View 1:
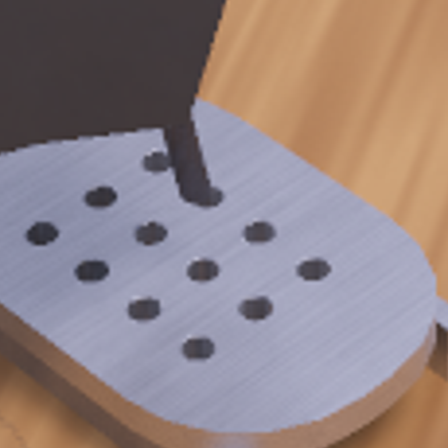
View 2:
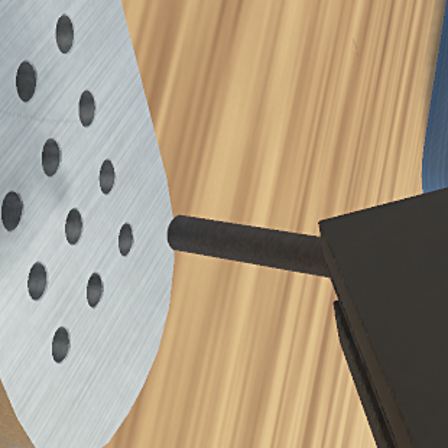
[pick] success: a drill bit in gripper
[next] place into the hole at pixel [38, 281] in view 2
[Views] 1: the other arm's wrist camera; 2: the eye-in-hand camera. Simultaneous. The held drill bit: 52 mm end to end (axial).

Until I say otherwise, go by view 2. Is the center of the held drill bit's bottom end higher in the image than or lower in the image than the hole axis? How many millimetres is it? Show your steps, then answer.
Leading end at [174, 232], hole at [38, 281]
Gap along the axis ≈ 11.1 mm
Pushed straight in, it lands at [75, 225]
Its miss has a component of 58.3 px toward the top of the picture
Scale that way ≈ 9.95 px/mm
Offset = 58.3 / 9.95 = 5.9 mm
Answer: 5.9 mm higher

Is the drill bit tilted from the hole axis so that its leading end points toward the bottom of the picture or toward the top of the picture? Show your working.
Leading end at [174, 232]
10 mm back along its center line: [267, 247]
If it were straight, that would be at [273, 238]
The difference has a component of 9.9 px toward the bottom of the picture
At about 10.83 px/mm, that's 9.9 / 10.83 = 0.9 mm
Its tail end leans asin(0.9 / 10) = 5° that way, so its leading end points toward the top of the picture
Answer: up

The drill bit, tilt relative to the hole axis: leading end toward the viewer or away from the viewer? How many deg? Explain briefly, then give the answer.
Leading end at [174, 232]
10 mm back along its center line: [267, 247]
If it were straight, that would be at [273, 238]
The difference has a component of 4.4 px toward the viewer
At about 3.64 px/mm, that's 4.4 / 3.64 = 1.2 mm
Its tail end leans asin(1.2 / 10) = 7° that way, so its leading end points away from the viewer
Answer: 7 degrees away

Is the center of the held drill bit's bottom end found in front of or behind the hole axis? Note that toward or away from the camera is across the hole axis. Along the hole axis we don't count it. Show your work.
View 2: leading end at [174, 232], hole at [38, 281]
View 1: leading end at [196, 193], hole at [144, 308]
Let g be the gap along the axis, d the offset away from view 2's camera, and s the offset downward in view 2
s ≈ -5.9 mm
In view 2 it looks 12.8 mm out along the axis: 0.86 g + 0.51 d + 0.02 s = 12.8
In view 1 it looks 7.0 mm across the axis (right is positive): 1.0 d - 0.08 s = 7.0
Solving: g = 11.1 mm, d = 6.5 mm
Answer: behind
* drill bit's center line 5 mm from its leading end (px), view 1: [187, 161]
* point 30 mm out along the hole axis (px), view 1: [118, 92]
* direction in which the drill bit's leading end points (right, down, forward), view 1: [0.09, 0.58, 0.81]
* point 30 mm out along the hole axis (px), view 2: [344, 310]
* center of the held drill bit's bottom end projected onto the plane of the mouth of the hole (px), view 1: [203, 269]

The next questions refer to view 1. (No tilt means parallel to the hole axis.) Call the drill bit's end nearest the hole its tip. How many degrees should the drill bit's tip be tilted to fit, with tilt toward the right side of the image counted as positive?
-7°

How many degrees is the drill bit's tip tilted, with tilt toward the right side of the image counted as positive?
7°
